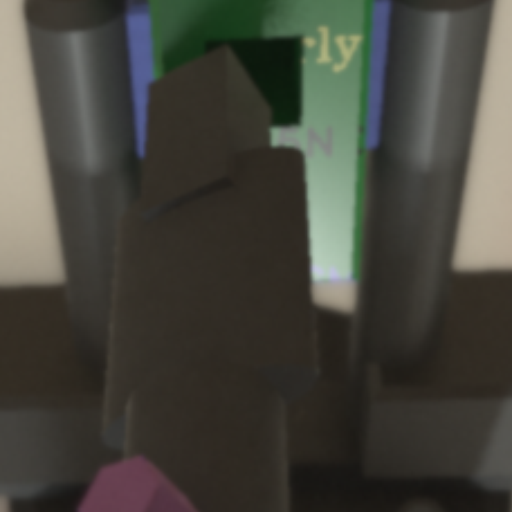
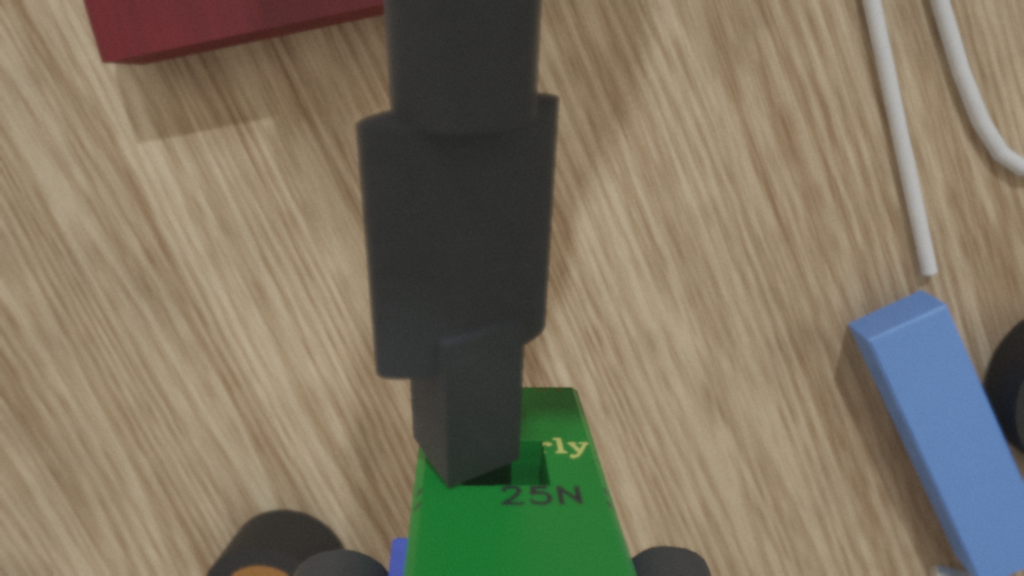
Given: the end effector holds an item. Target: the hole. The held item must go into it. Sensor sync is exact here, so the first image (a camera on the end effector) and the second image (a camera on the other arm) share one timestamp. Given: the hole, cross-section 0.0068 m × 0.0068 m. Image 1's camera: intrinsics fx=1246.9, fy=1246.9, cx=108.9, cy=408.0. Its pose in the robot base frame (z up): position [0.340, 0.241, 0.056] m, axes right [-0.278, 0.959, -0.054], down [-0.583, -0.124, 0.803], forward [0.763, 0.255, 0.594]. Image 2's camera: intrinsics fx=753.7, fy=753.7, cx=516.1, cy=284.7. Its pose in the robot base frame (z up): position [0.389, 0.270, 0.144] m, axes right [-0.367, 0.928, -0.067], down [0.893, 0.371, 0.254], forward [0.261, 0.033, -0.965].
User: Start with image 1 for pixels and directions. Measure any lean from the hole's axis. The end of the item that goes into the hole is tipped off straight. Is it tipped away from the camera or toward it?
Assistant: toward
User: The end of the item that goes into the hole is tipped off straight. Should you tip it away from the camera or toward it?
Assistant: away
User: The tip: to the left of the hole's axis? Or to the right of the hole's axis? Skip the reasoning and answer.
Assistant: left
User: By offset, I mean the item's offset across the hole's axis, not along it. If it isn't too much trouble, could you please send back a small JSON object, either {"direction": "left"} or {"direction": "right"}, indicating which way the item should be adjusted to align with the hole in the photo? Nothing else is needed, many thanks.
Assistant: {"direction": "right"}
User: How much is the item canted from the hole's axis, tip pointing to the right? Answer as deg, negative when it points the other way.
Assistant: 1
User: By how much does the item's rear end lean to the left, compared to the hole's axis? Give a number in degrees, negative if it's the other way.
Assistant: 1
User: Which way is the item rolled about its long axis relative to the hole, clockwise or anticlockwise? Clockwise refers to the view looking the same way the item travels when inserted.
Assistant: anticlockwise
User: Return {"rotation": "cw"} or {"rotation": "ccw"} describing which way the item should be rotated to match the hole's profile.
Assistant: {"rotation": "cw"}
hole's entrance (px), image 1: (254, 84)
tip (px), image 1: (209, 93)
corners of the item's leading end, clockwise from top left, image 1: (147, 81), (226, 41), (270, 106), (193, 141)
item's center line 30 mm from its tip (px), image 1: (205, 443)
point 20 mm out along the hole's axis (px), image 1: (264, 232)
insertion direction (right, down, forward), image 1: [0.06, -0.63, 0.78]
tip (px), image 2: (465, 450)
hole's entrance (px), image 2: (504, 462)
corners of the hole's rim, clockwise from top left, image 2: (462, 441), (542, 440), (550, 485), (461, 485)
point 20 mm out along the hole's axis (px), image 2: (511, 217)
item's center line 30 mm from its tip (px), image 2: (463, 71)
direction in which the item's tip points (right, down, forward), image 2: [-0.03, 0.86, 0.52]
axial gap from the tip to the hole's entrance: 1.1 mm
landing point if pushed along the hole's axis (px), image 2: (465, 462)
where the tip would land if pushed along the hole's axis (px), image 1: (209, 87)
